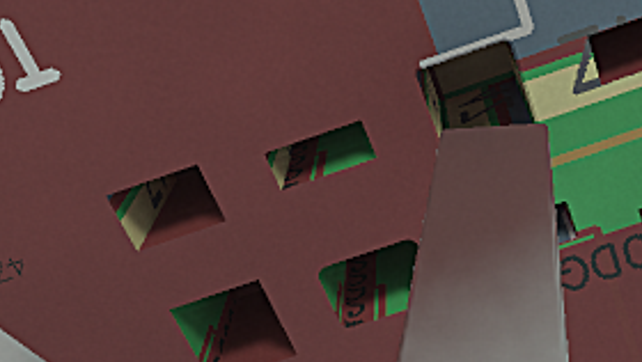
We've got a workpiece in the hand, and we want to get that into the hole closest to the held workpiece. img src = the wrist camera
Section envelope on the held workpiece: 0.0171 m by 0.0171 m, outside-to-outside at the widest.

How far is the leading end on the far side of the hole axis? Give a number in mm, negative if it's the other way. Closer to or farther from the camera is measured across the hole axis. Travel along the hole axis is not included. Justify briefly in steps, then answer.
Leading end at (497, 175), hole at (477, 101)
Gap along the axis ≈ 22.8 mm
Pushed straight in, it lands at (485, 129)
Its miss has a component of 29.4 px away from the camera
Scale that way ≈ 5.28 px/mm
Offset = 29.4 / 5.28 = 5.6 mm
So: 5.6

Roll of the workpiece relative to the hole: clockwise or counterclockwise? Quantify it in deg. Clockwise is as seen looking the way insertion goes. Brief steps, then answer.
Across its leading end, its midline runs from (445, 178) to (550, 172)
Matched to the hole, that would run from (448, 190) to (548, 160)
So it's rolled about 14° clockwise
So: 14° clockwise
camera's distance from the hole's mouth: 17.3 cm
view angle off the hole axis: 18°
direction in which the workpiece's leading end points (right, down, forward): [0.01, -0.48, 0.88]
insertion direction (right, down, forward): [-0.11, -0.45, 0.88]
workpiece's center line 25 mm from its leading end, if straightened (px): (515, 242)
